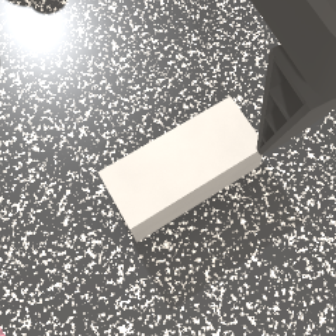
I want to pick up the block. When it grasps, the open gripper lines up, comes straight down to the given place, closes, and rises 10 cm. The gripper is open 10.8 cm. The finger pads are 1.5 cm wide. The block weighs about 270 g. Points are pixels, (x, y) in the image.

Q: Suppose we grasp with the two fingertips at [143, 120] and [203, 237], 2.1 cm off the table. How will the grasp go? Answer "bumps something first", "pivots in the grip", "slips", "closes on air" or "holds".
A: holds
